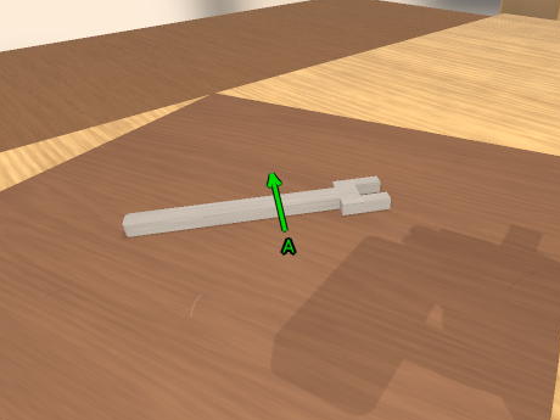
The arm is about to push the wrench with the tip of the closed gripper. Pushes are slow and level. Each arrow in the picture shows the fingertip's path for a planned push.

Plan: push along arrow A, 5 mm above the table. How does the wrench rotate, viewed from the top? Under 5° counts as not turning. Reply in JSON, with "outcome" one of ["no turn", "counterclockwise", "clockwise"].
{"outcome": "counterclockwise"}
